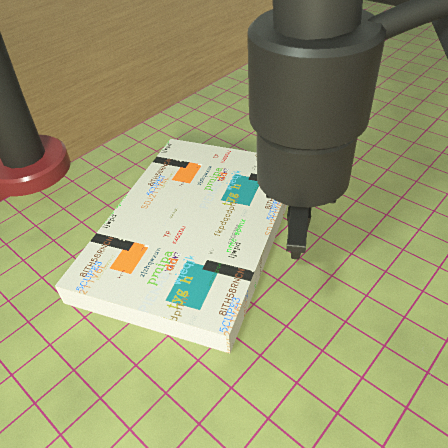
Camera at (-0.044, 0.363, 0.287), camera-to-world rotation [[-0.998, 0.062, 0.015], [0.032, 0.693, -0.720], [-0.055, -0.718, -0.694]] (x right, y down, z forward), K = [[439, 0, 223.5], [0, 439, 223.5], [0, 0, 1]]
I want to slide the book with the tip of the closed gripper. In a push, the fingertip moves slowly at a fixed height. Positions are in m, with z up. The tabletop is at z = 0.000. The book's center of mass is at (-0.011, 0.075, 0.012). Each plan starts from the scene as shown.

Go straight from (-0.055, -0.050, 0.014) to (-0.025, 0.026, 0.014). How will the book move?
It slides along with almost no turn.

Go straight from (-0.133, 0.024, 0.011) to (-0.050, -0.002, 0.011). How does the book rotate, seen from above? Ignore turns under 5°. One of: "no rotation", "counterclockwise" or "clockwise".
counterclockwise

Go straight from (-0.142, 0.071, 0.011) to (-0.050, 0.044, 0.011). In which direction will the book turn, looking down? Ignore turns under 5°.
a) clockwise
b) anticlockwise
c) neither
b

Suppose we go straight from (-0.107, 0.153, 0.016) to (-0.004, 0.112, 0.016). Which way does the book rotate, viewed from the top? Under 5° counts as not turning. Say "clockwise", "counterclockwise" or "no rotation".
clockwise

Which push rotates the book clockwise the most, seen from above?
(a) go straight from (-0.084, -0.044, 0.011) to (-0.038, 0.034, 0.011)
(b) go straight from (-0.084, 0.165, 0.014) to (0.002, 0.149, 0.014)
(b)

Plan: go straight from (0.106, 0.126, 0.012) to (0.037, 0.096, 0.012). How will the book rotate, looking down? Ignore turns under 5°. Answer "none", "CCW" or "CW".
CCW
